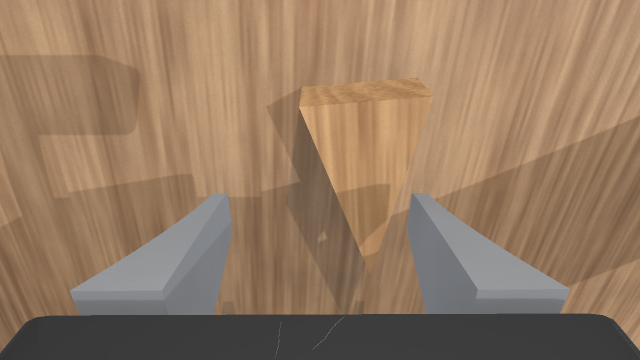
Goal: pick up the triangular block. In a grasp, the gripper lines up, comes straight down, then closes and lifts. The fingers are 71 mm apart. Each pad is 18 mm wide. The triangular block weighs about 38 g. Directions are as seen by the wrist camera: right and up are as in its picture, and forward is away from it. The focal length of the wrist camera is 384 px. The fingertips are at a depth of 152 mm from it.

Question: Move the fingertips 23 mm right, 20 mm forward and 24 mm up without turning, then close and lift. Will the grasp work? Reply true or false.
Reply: true

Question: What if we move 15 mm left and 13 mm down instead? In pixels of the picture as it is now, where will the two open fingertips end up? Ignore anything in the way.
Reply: (192, 244) and (372, 243)

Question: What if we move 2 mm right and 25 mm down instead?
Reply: (234, 274) and (413, 274)

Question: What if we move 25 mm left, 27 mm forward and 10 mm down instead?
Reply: (190, 228) and (342, 228)

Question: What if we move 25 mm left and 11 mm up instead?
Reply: (166, 184) and (345, 184)
